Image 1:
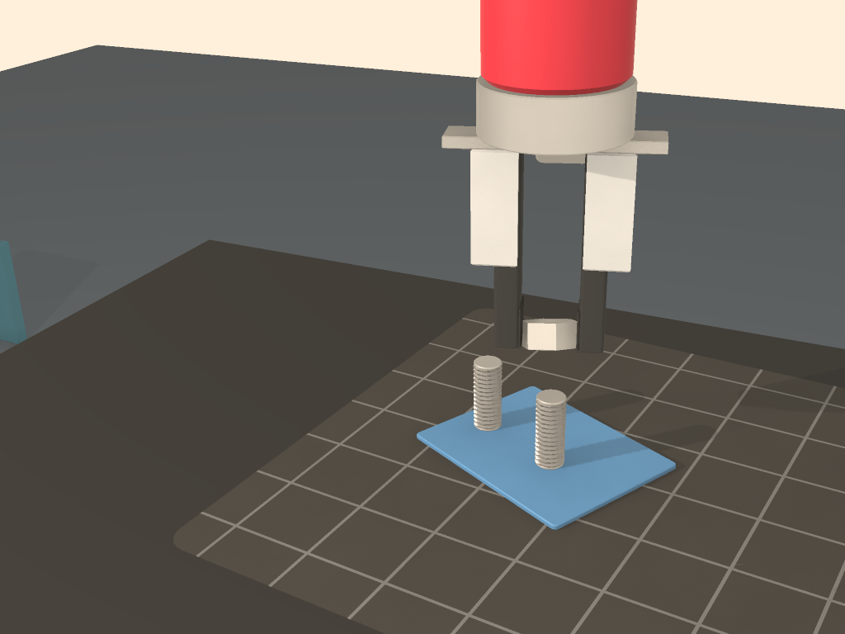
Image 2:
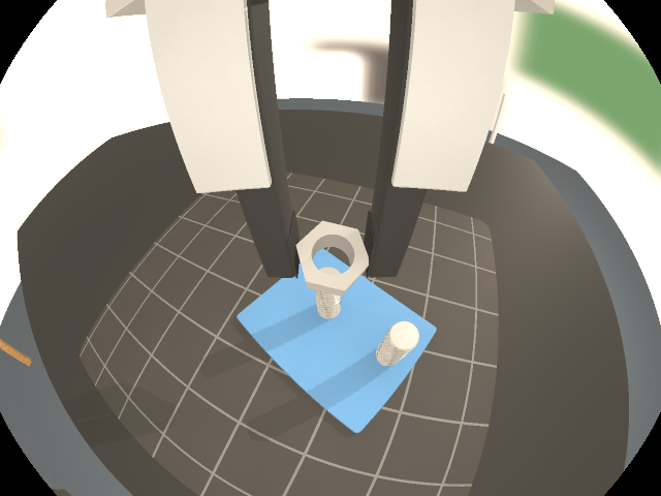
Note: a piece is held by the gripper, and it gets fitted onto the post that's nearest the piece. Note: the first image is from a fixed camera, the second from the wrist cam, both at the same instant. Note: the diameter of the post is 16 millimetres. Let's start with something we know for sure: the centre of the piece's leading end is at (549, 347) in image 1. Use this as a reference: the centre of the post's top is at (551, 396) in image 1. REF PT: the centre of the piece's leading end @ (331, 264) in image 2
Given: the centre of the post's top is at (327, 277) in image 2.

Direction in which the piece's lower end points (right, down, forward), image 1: [0.02, 1.00, 0.09]
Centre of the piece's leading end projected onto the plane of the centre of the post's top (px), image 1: (548, 388)
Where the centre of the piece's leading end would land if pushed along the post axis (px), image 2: (331, 291)
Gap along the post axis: 23.7 mm
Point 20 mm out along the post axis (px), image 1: (552, 361)
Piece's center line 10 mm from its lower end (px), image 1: (549, 327)
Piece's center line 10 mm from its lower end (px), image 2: (332, 257)
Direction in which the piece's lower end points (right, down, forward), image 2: [-0.05, 0.36, 0.93]

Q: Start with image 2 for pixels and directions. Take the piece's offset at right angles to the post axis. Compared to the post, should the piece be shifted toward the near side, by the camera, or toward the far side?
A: Toward the far side, 8.4 mm.

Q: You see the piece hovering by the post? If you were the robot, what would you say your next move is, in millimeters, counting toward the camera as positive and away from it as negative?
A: -8.4 mm

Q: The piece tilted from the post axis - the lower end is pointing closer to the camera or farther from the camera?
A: Farther

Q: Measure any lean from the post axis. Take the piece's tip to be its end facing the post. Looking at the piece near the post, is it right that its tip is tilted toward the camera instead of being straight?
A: No

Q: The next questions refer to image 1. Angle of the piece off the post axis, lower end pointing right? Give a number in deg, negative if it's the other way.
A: 2.2

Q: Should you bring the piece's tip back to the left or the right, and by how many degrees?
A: The left, 2.2°

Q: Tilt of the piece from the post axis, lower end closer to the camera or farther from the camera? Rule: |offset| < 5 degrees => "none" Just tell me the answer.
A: Closer

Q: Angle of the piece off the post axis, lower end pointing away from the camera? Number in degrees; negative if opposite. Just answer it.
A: -19.7
